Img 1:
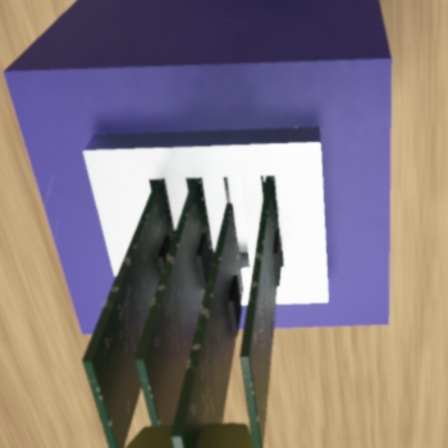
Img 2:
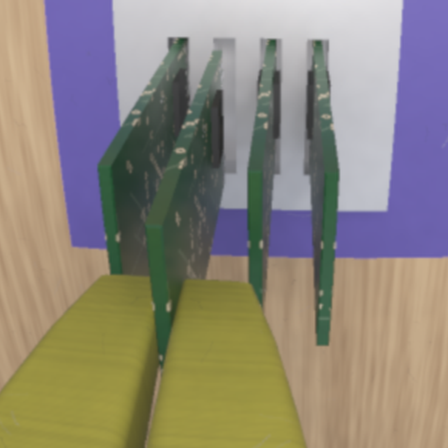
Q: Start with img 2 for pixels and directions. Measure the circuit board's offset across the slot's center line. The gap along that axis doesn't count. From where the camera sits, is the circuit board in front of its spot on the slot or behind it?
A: in front
